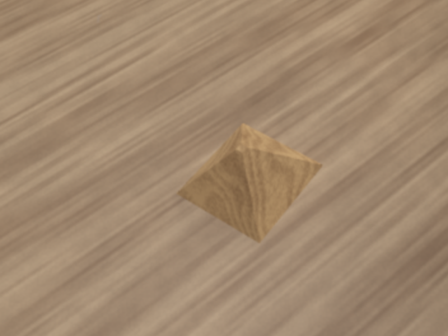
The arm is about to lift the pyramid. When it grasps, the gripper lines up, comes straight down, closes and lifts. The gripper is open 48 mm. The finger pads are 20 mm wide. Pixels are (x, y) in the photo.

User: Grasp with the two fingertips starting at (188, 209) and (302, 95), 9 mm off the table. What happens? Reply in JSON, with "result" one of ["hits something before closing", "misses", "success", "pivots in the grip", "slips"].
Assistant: {"result": "slips"}
